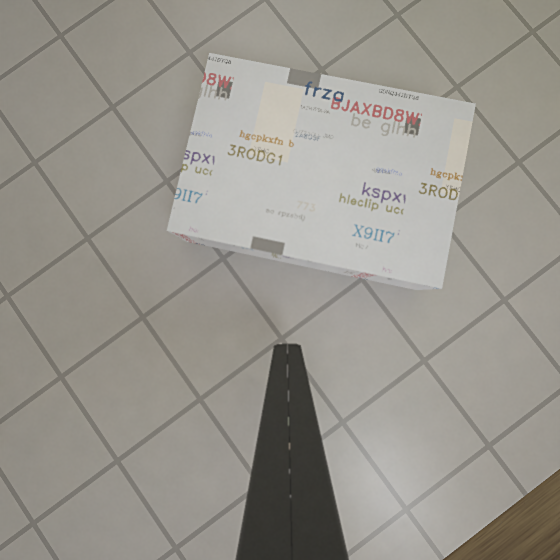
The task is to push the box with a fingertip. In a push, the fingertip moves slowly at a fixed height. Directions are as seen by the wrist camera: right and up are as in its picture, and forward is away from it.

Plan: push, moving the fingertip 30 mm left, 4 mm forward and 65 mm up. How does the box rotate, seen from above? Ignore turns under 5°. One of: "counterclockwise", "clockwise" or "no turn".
clockwise
